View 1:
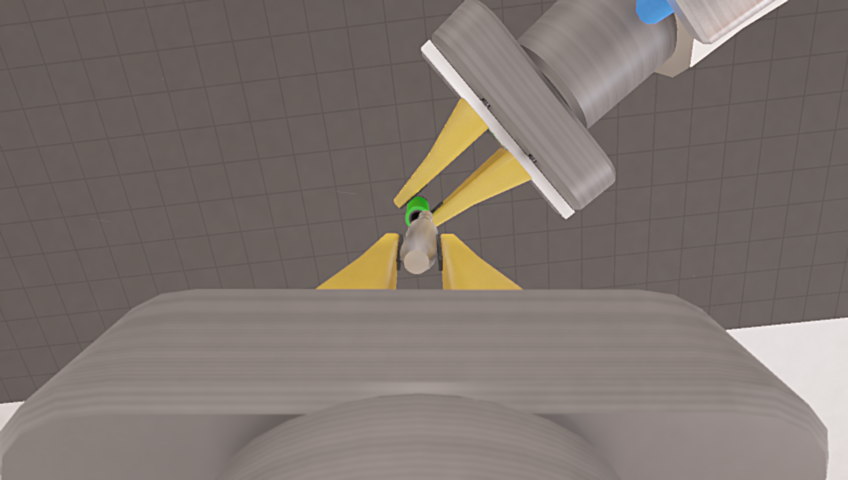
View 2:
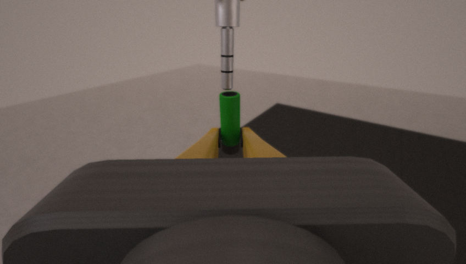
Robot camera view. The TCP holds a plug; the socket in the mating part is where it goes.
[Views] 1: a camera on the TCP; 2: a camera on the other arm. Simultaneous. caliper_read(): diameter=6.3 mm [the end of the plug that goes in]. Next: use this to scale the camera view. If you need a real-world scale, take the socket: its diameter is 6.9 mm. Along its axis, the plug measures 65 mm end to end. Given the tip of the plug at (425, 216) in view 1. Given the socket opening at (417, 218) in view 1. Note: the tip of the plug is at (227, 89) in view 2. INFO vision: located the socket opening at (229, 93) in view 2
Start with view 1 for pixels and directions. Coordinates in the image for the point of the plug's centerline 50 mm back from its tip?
(419, 247)

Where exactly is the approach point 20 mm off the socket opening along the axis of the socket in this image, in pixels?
(417, 228)

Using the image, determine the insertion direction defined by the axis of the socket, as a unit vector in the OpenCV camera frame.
[-0.01, -0.26, 0.97]

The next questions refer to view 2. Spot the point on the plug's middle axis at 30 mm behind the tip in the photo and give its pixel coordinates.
(227, 26)

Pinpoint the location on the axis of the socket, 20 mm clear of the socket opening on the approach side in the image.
(228, 56)

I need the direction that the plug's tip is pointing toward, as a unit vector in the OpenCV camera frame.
[-0.02, 0.90, 0.43]

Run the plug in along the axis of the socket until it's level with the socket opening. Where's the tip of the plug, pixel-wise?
(227, 96)

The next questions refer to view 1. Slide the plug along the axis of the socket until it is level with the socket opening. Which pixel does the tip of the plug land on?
(425, 214)

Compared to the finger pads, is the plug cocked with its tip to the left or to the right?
right

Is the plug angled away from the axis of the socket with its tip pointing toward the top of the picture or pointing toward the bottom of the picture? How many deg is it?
up, 1°

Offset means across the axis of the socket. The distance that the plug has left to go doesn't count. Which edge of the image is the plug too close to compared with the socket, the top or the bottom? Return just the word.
top

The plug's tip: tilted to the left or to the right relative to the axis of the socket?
right
